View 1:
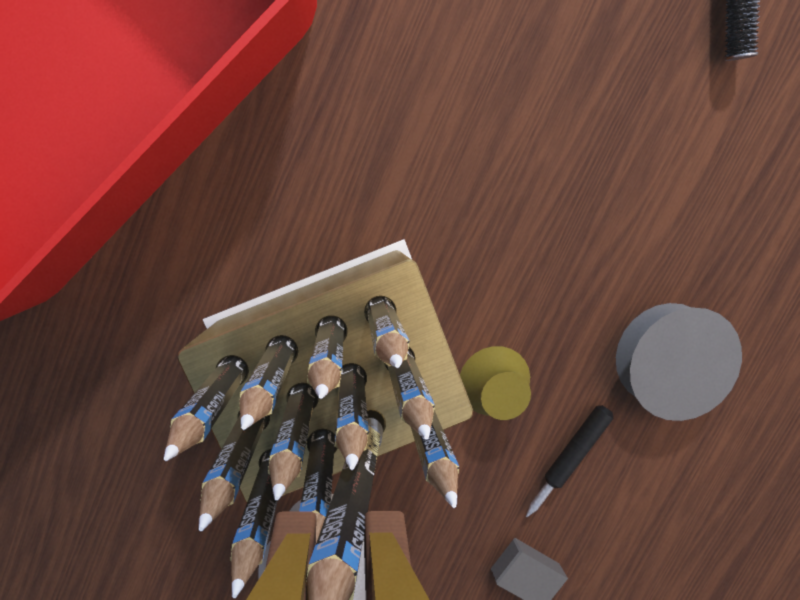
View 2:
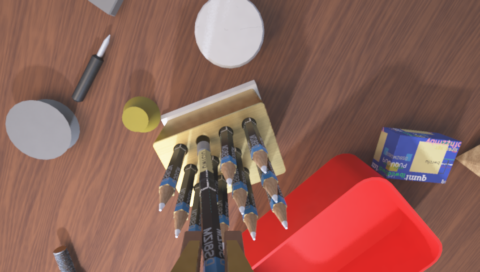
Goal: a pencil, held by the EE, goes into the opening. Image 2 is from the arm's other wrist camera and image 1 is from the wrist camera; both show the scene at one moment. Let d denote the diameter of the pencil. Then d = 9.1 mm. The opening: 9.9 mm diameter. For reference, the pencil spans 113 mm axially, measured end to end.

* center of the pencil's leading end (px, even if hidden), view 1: (369, 430)
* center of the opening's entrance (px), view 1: (370, 424)
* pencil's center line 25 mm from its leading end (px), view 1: (363, 452)
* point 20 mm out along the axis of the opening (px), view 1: (372, 448)
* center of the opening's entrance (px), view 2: (203, 141)
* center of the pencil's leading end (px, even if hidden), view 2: (203, 146)
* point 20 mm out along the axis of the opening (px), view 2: (201, 153)
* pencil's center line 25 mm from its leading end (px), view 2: (205, 167)
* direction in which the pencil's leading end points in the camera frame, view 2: [-0.17, -0.48, 0.86]
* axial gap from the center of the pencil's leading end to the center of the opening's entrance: 6.8 mm
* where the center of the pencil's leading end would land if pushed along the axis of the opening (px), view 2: (204, 142)
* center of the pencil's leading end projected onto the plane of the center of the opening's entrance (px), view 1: (368, 423)

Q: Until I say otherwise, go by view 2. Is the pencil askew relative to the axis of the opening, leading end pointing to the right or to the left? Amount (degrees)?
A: 7° left

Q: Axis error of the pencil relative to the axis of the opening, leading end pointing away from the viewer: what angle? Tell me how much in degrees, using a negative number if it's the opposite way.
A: -7

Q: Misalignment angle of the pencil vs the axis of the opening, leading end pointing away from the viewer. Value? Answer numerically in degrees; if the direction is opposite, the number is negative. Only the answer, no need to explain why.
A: -7

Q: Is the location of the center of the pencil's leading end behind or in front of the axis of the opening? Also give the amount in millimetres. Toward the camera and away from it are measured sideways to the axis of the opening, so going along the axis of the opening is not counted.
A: 0.3 mm behind

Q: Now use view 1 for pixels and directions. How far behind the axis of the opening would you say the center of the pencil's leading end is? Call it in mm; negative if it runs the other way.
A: -0.4
